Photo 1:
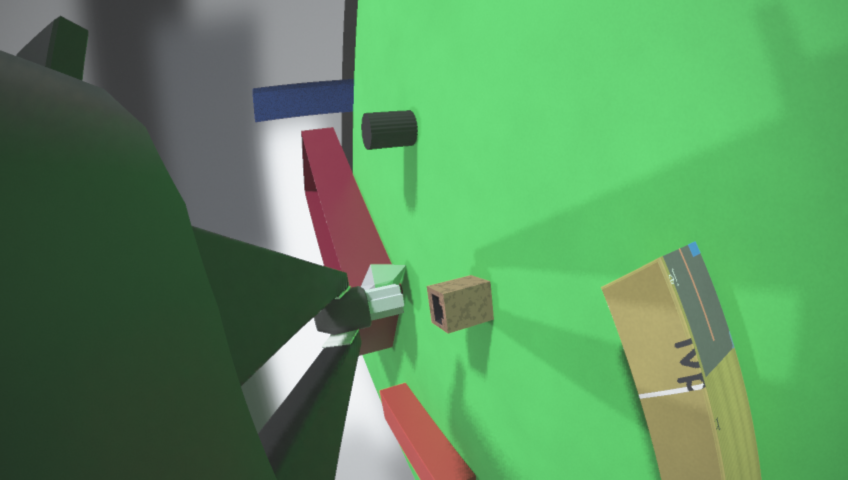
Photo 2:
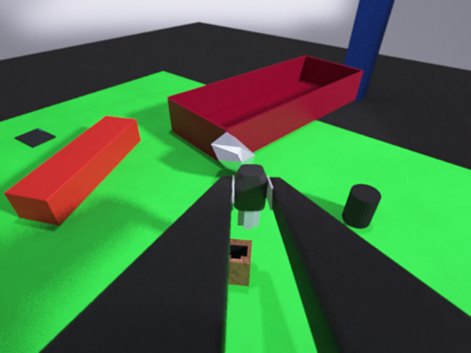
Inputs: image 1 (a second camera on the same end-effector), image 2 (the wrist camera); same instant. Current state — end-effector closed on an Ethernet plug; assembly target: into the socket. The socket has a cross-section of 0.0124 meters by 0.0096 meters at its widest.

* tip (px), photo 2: (247, 221)
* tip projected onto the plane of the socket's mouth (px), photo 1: (424, 292)
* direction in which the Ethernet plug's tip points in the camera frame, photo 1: [0.91, -0.16, 0.38]
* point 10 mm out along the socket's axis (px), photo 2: (236, 238)
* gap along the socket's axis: 11.5 mm
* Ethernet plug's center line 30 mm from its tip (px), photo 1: (329, 313)
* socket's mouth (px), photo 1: (436, 309)
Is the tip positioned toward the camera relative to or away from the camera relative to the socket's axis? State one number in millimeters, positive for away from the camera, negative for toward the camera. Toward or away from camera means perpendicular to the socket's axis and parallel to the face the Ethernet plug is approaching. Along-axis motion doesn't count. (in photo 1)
9.1
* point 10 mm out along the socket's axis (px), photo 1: (414, 315)
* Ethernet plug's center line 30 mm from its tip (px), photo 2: (250, 180)
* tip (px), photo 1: (399, 298)
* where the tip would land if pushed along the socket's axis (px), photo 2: (246, 235)
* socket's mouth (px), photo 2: (236, 250)
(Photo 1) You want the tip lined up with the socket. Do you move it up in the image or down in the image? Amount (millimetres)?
down, 8.3 mm
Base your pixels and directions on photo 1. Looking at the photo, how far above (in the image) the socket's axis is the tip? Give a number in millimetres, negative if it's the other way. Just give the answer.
8.3
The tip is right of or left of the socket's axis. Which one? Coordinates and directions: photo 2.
right
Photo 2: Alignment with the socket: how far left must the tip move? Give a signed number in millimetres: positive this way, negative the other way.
5.5
